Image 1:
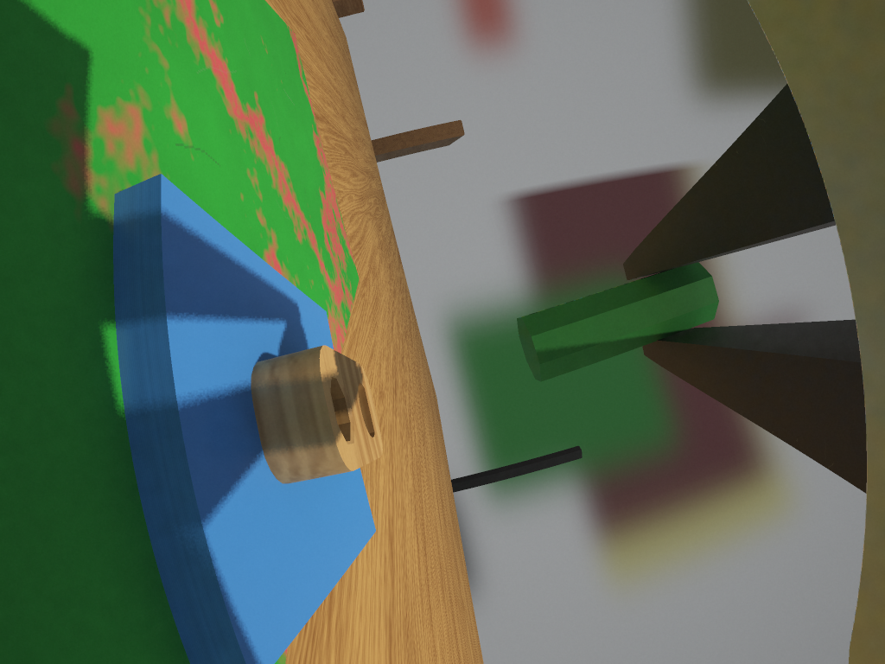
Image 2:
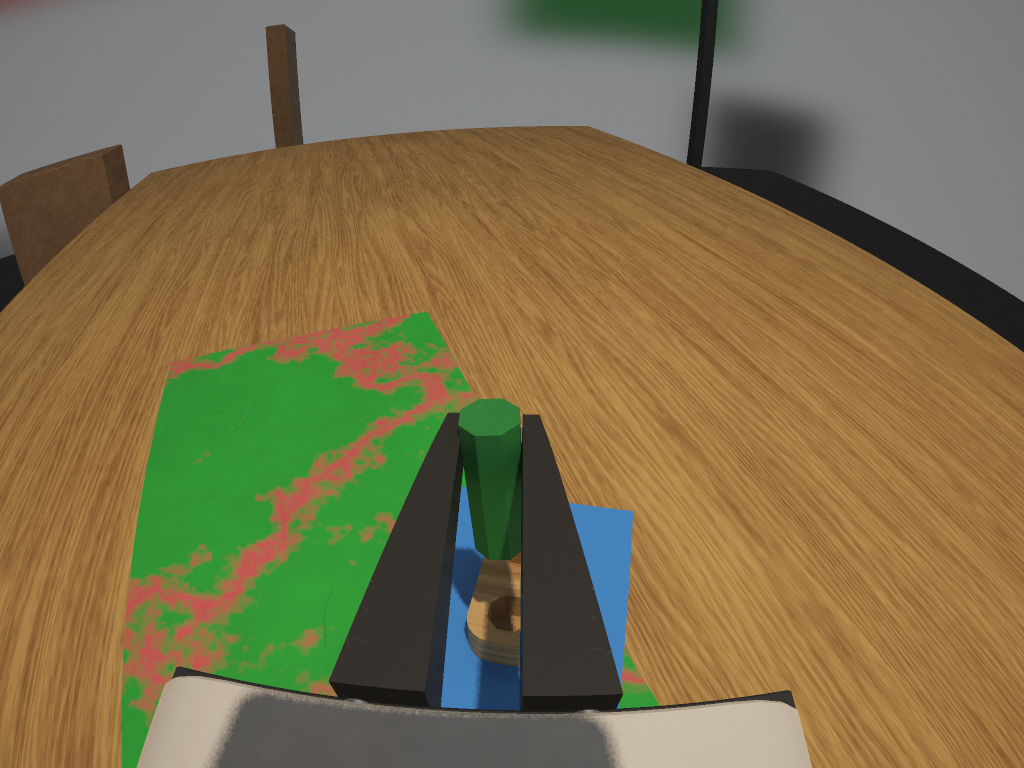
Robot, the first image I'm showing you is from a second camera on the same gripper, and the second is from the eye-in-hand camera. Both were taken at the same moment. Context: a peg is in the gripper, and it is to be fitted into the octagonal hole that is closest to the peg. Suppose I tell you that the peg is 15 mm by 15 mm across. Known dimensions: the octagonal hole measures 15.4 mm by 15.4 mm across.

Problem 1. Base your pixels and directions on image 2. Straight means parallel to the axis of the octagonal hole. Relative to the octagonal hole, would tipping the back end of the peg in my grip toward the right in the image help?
Yes

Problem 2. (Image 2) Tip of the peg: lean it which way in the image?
Left

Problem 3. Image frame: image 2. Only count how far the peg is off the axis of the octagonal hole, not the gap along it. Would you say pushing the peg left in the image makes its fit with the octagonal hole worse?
Yes

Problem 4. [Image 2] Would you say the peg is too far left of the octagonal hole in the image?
Yes

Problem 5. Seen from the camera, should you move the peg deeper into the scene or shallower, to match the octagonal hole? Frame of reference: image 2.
Deeper

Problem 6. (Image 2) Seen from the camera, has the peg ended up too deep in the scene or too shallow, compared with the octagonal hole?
Too shallow

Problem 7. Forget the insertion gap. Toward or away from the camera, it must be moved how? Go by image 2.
Away from the camera
